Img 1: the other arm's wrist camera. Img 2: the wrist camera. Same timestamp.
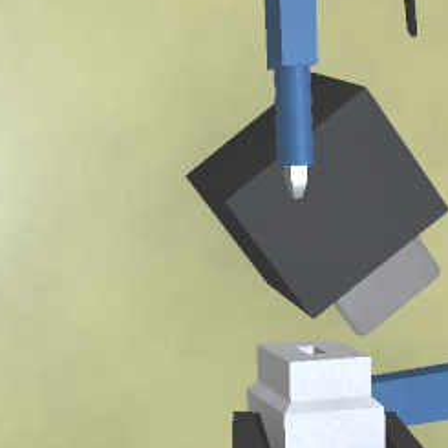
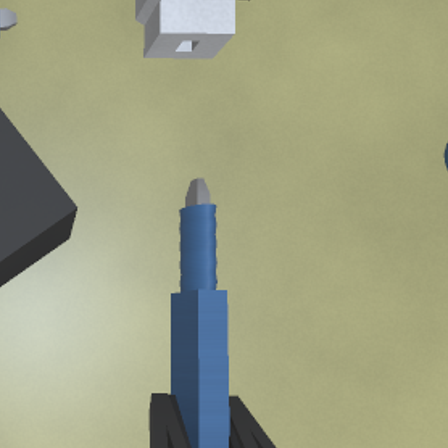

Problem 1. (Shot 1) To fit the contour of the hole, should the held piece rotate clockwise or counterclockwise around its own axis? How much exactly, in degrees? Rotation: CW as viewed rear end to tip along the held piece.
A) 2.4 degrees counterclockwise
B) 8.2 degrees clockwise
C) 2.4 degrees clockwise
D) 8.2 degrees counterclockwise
D
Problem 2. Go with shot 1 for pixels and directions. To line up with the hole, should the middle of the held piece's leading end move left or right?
right
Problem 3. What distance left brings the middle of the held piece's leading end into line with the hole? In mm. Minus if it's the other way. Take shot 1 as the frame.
-1.9
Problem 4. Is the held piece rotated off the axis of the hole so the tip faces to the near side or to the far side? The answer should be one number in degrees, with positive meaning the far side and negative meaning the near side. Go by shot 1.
+0.4
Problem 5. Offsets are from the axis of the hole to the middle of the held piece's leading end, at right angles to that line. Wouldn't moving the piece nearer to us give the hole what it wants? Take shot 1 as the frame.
No
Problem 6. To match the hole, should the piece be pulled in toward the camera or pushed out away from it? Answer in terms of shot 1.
Pushed out
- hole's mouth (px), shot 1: (311, 350)
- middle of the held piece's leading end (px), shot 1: (296, 197)
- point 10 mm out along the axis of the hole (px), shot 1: (310, 290)
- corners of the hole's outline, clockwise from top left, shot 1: (295, 347), (313, 345), (328, 353), (309, 354)
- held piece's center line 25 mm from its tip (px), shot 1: (290, 42)
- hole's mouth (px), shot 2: (187, 46)
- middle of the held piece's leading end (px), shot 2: (197, 179)
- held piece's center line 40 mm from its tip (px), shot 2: (199, 394)
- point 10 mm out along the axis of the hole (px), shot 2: (186, 98)
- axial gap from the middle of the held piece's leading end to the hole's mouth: 25.4 mm
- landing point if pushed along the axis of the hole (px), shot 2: (198, 46)
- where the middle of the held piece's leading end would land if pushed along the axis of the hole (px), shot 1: (299, 351)
